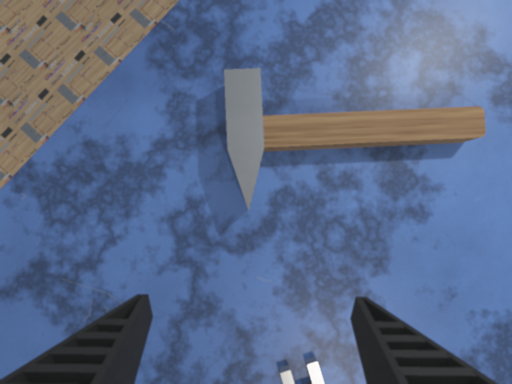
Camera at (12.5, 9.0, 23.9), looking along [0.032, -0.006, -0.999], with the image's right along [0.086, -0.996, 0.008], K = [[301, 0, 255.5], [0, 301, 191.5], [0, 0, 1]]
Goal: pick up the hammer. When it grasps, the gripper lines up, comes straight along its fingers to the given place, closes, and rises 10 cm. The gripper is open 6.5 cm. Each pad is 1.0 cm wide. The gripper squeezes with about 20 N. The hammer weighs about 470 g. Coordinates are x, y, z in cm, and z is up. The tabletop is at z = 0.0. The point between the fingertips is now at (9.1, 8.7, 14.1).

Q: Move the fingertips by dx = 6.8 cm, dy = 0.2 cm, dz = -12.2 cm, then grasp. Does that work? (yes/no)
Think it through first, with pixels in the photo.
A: Open fingertips: (213, 154) and (301, 155)
Their height above the table: 2.0 cm
Way in: clear.
The fingers overlap it by 1.0 cm from their tips.
Width at the pads: 2.5 cm
Once gripped, the pads press on it about 10° from head-on.
Weight: about 470 g
Center of mass: (257, 129)
The pads can hold that.
Answer: yes
